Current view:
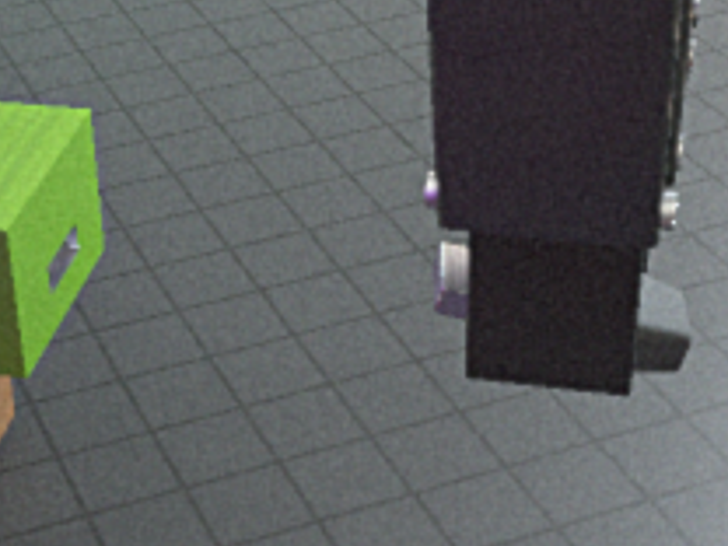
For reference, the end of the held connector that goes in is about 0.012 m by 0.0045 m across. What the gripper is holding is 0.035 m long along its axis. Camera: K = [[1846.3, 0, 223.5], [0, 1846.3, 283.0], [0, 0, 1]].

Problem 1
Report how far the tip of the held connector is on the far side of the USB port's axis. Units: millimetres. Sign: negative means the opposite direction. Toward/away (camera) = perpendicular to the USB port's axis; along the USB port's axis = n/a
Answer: 3.0
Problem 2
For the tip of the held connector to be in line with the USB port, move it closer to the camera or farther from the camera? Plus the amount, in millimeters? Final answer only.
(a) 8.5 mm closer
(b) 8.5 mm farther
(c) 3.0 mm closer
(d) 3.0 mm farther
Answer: c
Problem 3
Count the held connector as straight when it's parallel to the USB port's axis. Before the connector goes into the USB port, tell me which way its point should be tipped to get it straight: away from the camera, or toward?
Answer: Away
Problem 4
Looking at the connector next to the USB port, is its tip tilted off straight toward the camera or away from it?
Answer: Its tip is tilted off toward the camera.
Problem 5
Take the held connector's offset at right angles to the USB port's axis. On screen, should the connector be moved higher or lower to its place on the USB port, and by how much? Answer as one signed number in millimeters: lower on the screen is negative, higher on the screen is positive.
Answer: -2.6 mm
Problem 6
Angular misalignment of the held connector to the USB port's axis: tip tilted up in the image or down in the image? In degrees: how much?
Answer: up, 7°
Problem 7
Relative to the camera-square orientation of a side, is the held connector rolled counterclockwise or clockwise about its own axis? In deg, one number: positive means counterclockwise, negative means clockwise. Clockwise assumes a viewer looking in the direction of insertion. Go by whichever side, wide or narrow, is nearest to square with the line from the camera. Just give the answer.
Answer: 32
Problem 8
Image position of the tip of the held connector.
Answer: (437, 276)
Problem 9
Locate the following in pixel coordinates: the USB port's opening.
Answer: (63, 258)
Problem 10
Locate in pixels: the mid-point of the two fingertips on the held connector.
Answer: (559, 320)
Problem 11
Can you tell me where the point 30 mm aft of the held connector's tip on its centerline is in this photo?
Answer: (643, 323)
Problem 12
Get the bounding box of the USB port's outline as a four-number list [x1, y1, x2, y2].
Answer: [47, 222, 78, 296]
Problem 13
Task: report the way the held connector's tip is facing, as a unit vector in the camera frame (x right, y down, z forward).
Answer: [-0.97, -0.22, -0.06]
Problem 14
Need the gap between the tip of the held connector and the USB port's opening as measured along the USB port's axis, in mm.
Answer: 54.0 mm
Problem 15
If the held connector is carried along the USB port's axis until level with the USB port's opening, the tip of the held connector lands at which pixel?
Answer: (71, 241)
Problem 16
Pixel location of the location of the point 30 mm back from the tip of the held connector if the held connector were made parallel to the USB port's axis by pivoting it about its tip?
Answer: (656, 298)
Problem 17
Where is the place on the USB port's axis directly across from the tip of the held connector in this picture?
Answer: (432, 295)
